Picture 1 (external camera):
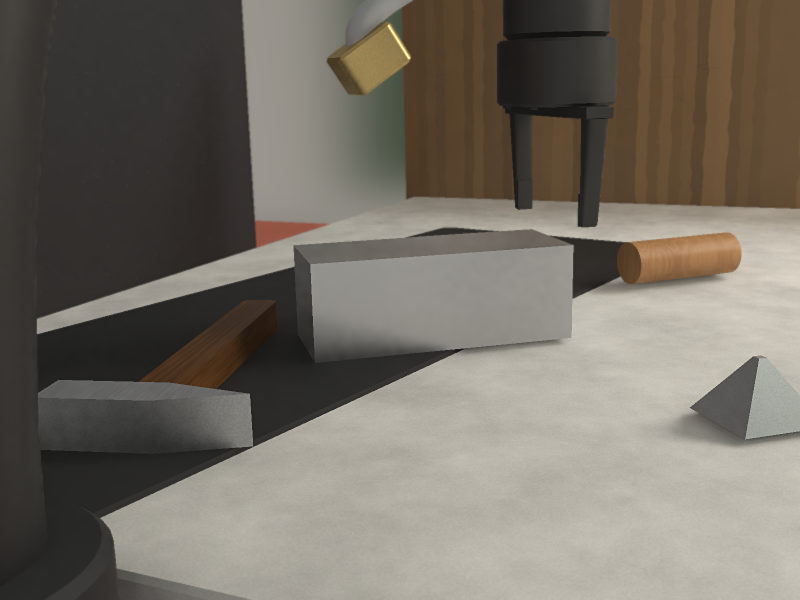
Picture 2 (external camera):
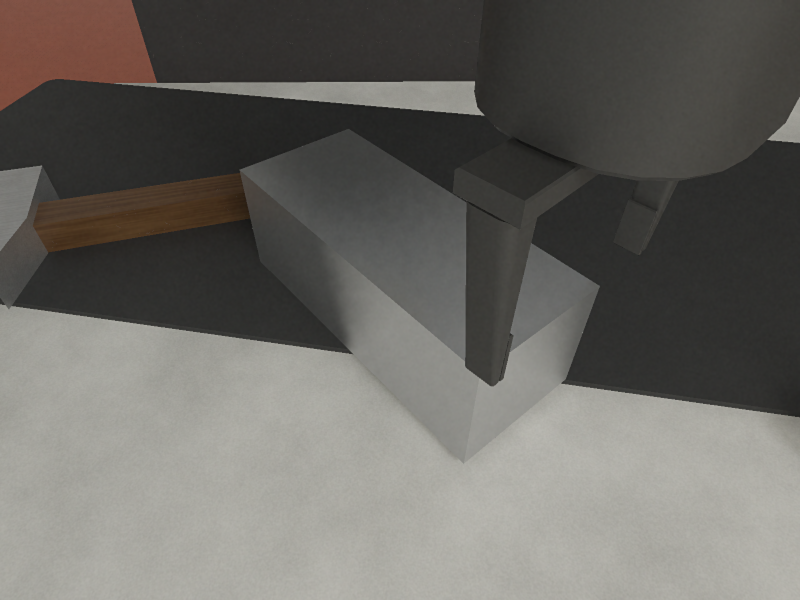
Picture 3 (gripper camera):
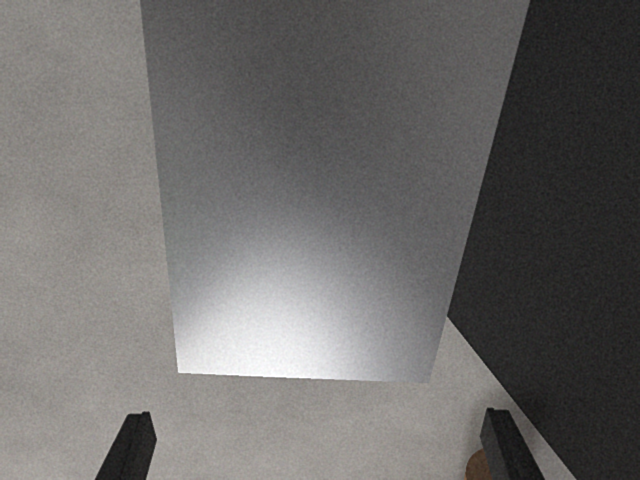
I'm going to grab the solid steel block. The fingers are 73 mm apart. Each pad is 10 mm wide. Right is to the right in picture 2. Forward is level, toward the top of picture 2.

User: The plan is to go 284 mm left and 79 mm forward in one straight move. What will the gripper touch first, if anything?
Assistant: Nothing
